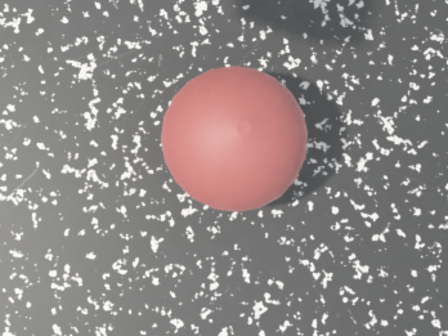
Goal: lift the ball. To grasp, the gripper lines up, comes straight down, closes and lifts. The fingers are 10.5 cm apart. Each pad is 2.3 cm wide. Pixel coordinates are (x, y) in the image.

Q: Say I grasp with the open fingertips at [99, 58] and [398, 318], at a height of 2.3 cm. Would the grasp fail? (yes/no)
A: no
